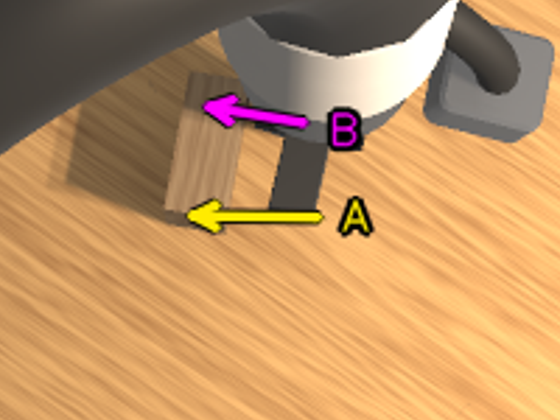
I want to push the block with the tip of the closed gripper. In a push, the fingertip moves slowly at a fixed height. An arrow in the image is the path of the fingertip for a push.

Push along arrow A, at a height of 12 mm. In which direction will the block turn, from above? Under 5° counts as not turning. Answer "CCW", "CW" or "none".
CW
